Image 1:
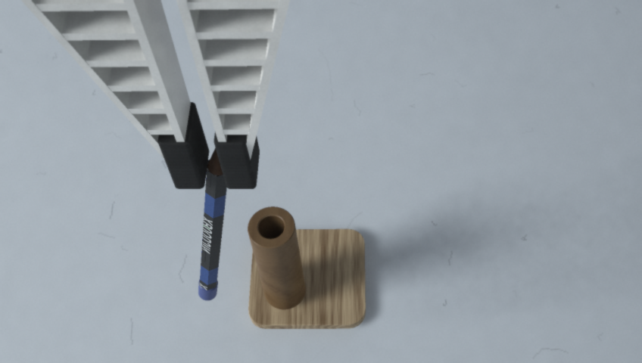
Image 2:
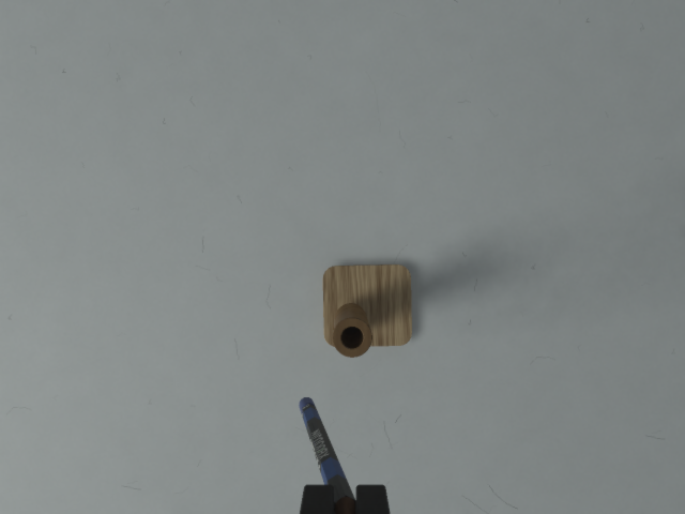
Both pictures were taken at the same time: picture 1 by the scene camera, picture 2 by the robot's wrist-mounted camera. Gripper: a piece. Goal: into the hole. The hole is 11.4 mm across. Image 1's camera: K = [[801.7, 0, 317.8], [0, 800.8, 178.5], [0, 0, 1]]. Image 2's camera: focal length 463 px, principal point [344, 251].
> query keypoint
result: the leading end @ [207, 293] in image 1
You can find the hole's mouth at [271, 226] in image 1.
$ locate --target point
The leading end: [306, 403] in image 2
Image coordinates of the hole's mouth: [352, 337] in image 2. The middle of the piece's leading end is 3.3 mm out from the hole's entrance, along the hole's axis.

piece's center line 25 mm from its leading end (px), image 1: [209, 266]
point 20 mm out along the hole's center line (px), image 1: [266, 203]
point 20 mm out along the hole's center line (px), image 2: [353, 345]
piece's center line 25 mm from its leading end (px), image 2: [312, 421]
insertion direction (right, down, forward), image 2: [0.00, 0.00, 1.00]
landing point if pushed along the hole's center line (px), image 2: [306, 401]
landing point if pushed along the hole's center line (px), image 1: [208, 296]
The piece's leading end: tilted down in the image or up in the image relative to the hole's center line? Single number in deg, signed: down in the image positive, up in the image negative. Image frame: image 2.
0
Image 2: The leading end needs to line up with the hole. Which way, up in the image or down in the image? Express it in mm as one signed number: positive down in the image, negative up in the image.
-33.1
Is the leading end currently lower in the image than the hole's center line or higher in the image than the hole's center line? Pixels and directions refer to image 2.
lower
